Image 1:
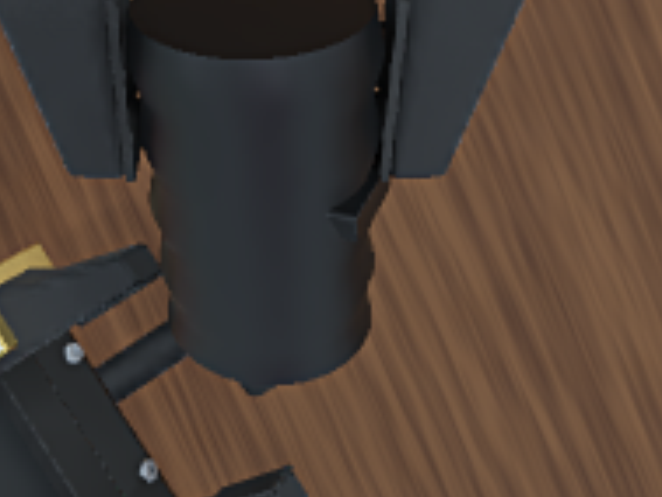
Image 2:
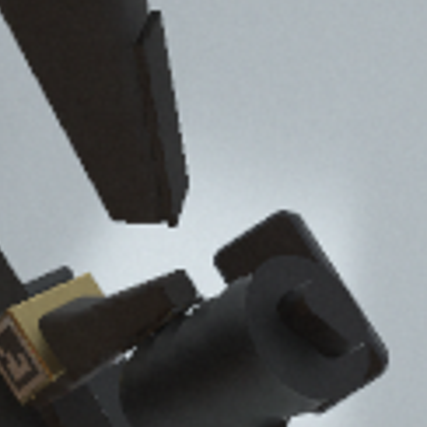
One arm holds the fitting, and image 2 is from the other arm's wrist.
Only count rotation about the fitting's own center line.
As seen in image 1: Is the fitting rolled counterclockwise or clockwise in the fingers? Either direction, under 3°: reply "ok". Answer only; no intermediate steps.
Clockwise
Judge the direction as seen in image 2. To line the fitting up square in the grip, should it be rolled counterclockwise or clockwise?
Clockwise
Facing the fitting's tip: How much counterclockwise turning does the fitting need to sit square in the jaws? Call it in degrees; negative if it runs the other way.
-26
